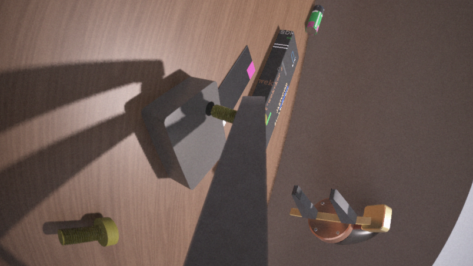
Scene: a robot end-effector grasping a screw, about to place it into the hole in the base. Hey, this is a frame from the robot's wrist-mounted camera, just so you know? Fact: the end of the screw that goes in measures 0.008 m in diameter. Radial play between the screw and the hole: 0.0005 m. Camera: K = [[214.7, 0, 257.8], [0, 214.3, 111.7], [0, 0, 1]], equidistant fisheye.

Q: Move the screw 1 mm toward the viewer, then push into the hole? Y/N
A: No. Tilt the screw's rear end 3° away from the viewer, pivoting on its tip. Then make that move, and slide it straight in.

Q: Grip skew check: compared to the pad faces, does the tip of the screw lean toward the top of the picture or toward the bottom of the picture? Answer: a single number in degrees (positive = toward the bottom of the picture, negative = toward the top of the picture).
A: 0
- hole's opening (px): [210, 108]
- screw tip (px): [214, 110]
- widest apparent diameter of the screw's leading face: 13 px
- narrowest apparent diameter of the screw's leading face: 8 px
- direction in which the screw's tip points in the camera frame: [-0.87, -0.25, 0.42]
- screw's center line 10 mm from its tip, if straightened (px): [229, 114]
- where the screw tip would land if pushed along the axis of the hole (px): [211, 109]
